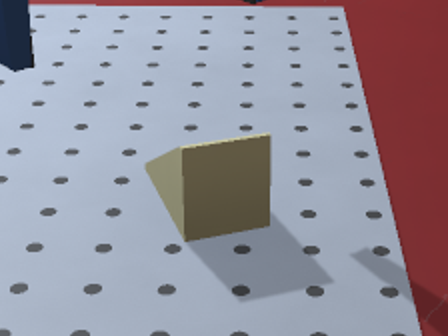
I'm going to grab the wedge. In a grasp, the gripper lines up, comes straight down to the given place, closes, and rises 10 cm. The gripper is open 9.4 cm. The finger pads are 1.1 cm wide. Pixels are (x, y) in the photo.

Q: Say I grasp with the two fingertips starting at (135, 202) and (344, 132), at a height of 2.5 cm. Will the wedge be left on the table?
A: No.
